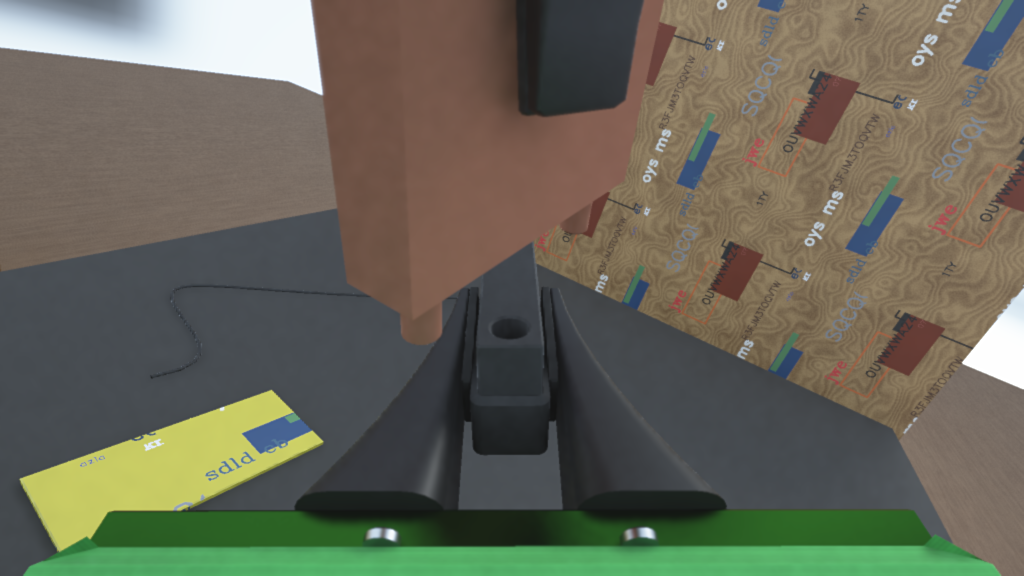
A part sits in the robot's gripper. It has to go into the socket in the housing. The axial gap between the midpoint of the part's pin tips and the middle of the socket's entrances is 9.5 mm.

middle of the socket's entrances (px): (509, 270)
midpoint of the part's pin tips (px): (510, 272)
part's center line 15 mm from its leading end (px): (517, 195)
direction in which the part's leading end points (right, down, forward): [-0.08, 0.81, 0.58]
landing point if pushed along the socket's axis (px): (510, 318)
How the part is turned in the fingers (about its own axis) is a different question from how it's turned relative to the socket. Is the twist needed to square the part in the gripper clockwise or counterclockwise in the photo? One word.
clockwise
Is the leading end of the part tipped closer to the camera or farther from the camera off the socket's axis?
farther
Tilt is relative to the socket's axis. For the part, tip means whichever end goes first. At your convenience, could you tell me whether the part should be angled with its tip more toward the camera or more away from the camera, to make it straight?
Toward
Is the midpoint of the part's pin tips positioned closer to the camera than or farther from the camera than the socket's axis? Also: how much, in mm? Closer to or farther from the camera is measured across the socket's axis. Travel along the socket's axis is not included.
19.4 mm closer
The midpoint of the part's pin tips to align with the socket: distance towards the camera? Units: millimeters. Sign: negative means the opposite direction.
-19.4
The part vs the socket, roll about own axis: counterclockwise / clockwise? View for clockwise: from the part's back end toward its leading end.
clockwise
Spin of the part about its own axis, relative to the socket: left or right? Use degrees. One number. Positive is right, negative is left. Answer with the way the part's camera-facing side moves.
-36
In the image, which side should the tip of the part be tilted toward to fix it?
Right
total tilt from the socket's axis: 7°
